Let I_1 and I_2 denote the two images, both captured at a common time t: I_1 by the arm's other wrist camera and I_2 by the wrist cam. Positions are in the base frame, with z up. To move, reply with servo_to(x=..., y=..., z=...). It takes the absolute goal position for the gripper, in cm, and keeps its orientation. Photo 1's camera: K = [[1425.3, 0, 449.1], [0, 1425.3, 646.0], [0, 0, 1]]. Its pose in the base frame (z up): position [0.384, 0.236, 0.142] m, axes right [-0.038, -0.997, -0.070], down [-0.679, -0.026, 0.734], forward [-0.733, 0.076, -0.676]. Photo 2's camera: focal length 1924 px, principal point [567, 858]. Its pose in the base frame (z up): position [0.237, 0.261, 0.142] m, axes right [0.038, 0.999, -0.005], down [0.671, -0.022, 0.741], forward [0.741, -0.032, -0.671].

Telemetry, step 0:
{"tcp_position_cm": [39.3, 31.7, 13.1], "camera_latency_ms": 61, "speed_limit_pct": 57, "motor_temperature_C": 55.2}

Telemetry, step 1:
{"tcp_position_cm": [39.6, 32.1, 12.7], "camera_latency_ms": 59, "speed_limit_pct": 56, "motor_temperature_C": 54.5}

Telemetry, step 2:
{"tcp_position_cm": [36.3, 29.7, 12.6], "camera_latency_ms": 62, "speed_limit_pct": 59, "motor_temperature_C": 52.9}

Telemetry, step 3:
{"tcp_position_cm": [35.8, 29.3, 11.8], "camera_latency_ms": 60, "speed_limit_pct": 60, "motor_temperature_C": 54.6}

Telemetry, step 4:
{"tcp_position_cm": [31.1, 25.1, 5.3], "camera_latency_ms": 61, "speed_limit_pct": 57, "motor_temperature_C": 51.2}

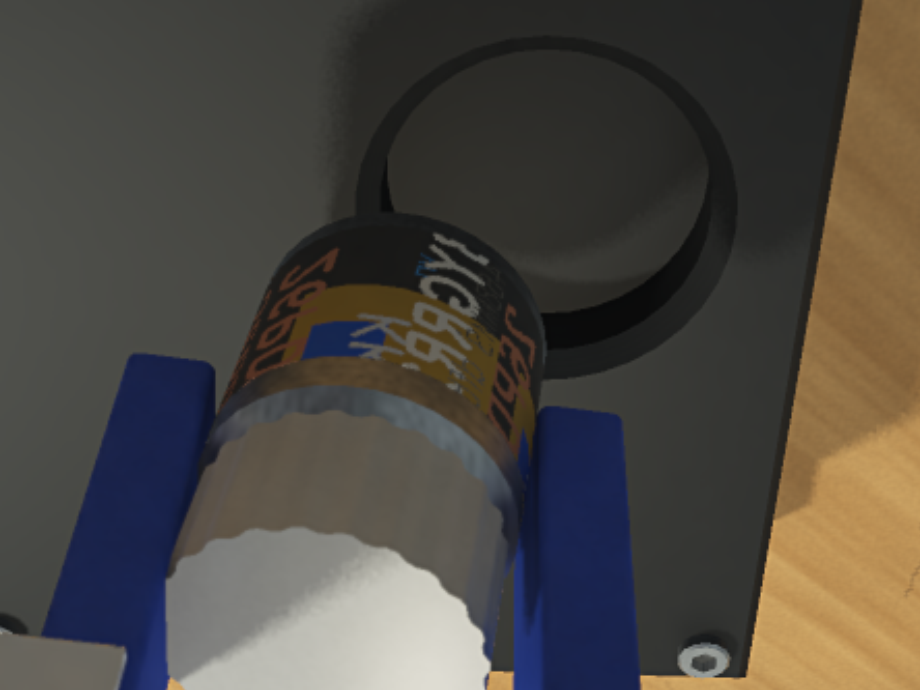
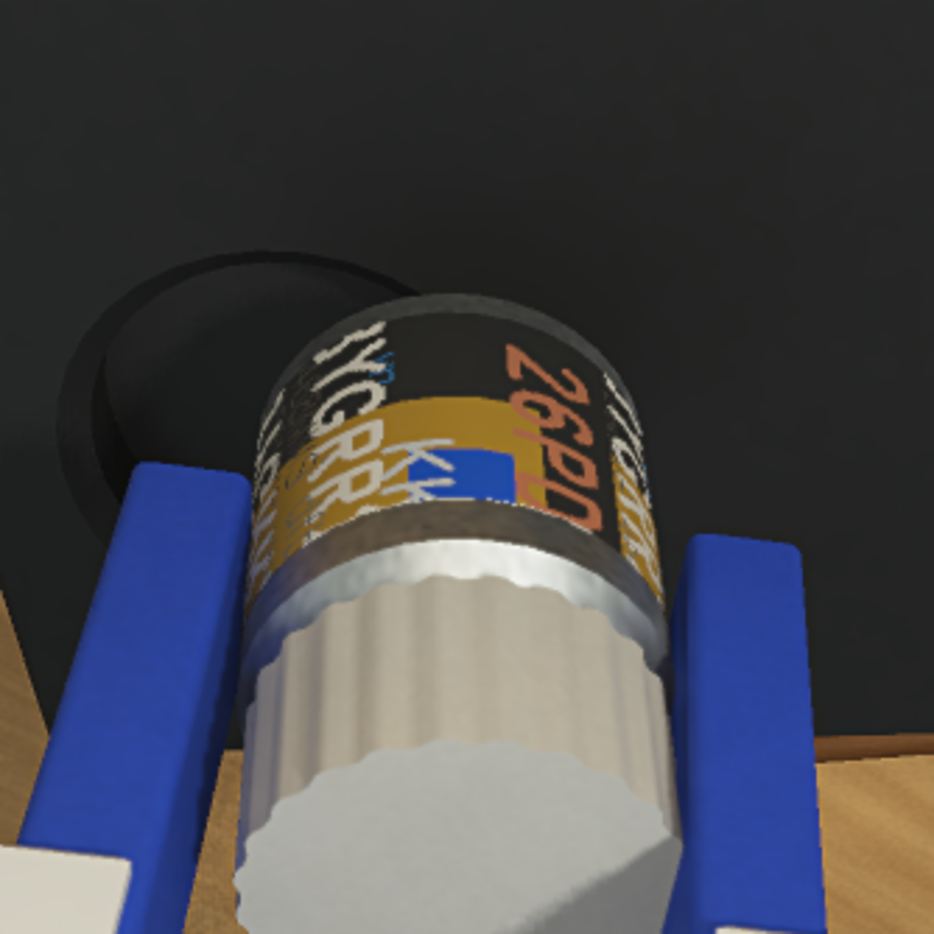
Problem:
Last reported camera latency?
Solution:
61 ms
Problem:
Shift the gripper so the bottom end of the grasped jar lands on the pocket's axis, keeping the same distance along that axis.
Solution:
servo_to(x=31.7, y=23.9, z=5.3)
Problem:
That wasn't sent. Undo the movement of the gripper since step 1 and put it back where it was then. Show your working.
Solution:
Now at [31.1, 25.1, 5.3]
Move by [8.5, 7.0, 7.4]
x: 31.1 + 8.5 = 39.6
y: 25.1 + 7.0 = 32.1
z: 5.3 + 7.4 = 12.7
Final answer: servo_to(x=39.6, y=32.1, z=12.7)
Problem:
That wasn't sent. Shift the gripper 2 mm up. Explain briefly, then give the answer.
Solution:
Now at [31.1, 25.1, 5.3]
Move by [0.0, 0.0, 0.2]
x: 31.1 + 0.0 = 31.1
y: 25.1 + 0.0 = 25.1
z: 5.3 + 0.2 = 5.5
Final answer: servo_to(x=31.1, y=25.1, z=5.5)
